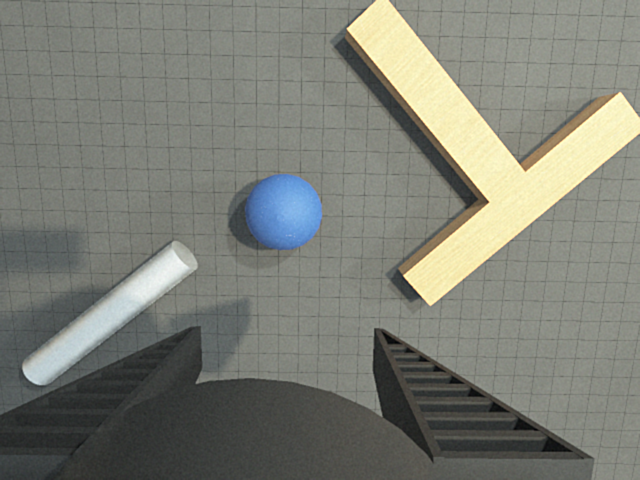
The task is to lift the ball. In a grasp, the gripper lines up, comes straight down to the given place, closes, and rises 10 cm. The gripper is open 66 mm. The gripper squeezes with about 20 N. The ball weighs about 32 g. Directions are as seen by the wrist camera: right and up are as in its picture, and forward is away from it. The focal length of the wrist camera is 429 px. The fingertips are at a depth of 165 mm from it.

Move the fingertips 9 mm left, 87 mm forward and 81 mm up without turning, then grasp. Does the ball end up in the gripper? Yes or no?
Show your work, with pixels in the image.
Open fingertips: [227, 171] and [339, 173]
Their height above the table: 29 mm
Way in: clear.
The fingers overlap it by 11 mm from their tips.
They meet a corner or a slope.
That's too steep for friction to hold.
Answer: No

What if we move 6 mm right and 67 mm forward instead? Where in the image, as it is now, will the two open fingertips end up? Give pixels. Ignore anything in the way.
[247, 316] and [369, 317]

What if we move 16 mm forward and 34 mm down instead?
[212, 418] and [368, 419]

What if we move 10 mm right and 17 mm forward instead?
[235, 337] and [391, 339]

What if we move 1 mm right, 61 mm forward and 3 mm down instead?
[235, 324] and [360, 326]

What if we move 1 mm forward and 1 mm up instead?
[202, 345] and [372, 346]

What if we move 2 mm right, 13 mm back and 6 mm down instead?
[196, 373] and [382, 375]

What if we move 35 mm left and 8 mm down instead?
[110, 368] and [282, 369]
